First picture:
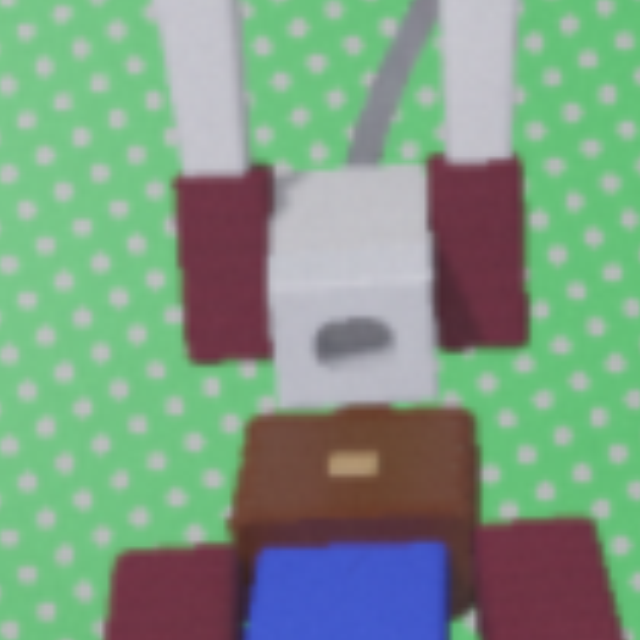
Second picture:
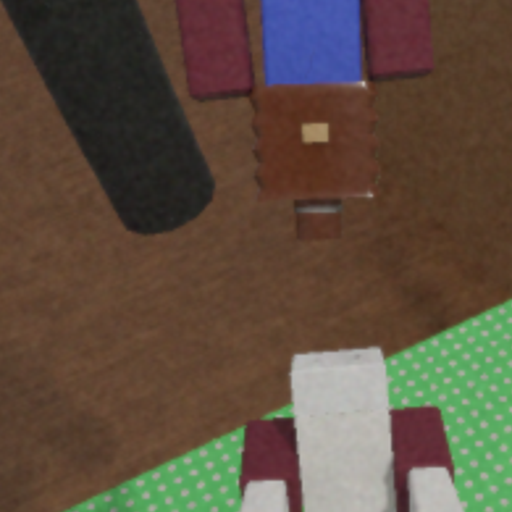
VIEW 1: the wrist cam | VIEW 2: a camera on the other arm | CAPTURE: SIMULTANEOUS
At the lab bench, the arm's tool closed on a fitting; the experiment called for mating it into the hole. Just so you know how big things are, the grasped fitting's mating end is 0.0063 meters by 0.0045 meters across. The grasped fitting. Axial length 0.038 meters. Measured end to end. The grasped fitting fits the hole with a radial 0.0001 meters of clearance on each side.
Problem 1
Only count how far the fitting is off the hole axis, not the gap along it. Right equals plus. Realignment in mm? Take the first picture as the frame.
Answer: -0.8 mm

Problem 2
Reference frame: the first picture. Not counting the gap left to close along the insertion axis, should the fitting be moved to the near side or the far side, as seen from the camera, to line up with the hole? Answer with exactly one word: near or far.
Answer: far

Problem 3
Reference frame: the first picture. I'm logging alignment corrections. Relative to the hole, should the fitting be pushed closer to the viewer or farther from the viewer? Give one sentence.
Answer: It should be pushed farther from the viewer.

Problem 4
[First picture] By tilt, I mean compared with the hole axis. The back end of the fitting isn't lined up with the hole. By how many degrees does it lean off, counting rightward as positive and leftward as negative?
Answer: -3°
